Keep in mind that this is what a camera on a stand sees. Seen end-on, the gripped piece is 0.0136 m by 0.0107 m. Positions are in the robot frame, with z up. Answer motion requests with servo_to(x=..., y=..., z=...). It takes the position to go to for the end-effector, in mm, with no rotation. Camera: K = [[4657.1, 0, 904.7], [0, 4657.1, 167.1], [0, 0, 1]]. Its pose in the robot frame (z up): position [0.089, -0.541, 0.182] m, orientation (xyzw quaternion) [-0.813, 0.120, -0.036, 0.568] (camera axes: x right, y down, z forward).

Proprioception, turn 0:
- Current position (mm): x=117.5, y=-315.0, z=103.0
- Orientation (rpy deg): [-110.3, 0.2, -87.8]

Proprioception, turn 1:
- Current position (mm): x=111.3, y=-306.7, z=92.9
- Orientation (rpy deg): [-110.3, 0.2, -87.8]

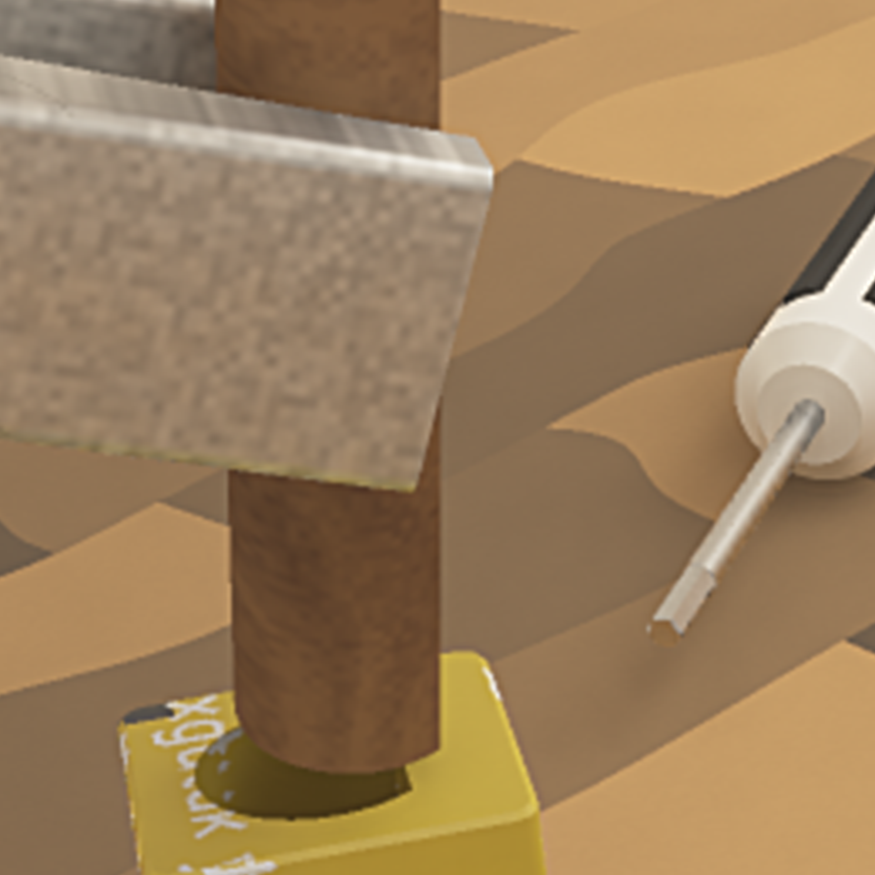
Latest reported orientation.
[-110.3, 0.2, -87.8]
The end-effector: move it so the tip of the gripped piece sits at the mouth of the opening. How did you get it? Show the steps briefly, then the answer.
Now at x=111.3, y=-306.7, z=92.9
Move by x=-2.3, y=0.0, z=-3.4
x: 111.3 - 2.3 = 109.0
y: -306.7 + 0.0 = -306.7
z: 92.9 - 3.4 = 89.5
Final answer: servo_to(x=109.0, y=-306.7, z=89.5)
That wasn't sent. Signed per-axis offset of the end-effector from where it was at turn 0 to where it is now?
x=-6.2, y=8.3, z=-10.1
